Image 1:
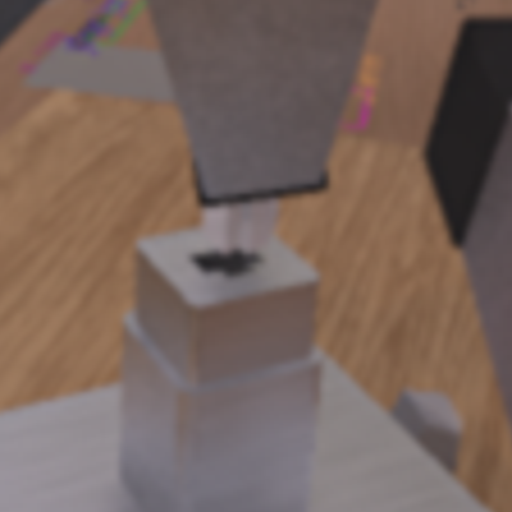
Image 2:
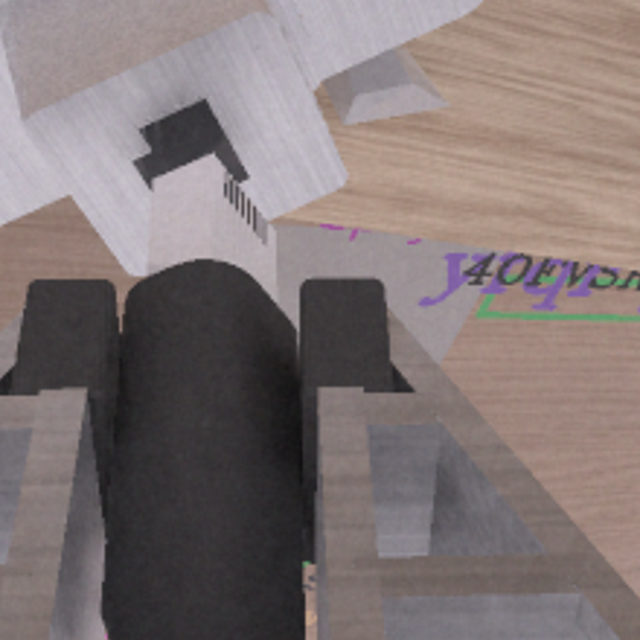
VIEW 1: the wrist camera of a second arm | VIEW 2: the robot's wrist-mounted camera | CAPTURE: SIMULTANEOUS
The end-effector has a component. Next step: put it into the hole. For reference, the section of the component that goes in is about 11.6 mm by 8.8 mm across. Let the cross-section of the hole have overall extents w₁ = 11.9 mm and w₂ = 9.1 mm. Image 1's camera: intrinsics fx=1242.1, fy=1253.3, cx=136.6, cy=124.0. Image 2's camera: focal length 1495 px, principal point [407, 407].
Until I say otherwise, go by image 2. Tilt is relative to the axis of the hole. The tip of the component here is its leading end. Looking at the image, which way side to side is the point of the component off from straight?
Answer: Right
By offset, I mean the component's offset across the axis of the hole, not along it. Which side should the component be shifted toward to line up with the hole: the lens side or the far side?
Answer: the lens side
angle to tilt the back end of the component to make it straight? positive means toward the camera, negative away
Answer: -5°
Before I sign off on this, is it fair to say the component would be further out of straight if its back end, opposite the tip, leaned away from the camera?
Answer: No
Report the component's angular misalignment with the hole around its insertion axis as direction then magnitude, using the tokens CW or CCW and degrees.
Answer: CCW 10
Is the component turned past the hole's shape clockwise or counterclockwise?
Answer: counterclockwise
